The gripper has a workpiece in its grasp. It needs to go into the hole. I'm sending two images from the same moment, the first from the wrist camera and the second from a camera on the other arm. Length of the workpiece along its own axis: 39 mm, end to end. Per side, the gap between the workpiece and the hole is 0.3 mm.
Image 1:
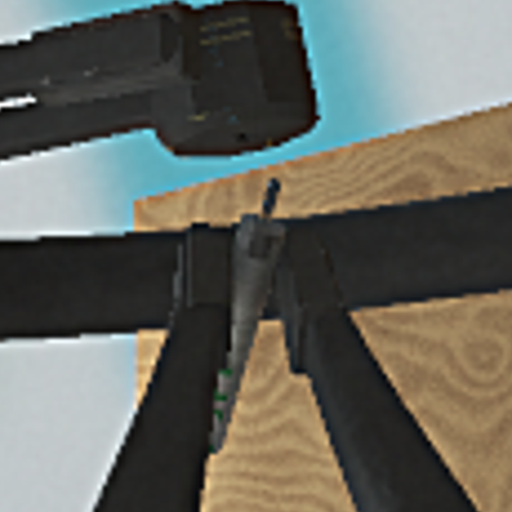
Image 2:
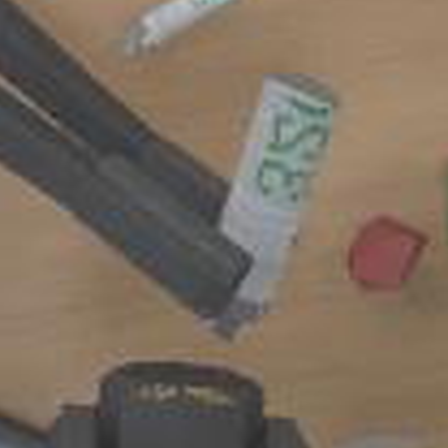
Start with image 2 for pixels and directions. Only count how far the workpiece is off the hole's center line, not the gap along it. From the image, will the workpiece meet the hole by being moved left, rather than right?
Yes
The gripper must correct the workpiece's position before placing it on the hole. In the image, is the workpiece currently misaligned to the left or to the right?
To the right
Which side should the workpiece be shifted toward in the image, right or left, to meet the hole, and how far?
Left, 5.3 mm
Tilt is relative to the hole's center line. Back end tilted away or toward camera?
toward
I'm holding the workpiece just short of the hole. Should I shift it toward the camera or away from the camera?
I should shift it toward the camera.
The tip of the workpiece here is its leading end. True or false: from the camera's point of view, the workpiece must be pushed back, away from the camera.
False
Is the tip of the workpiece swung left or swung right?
It's swung left.
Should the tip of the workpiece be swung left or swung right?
It should be swung right.
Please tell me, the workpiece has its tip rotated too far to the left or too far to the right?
Too far to the left.
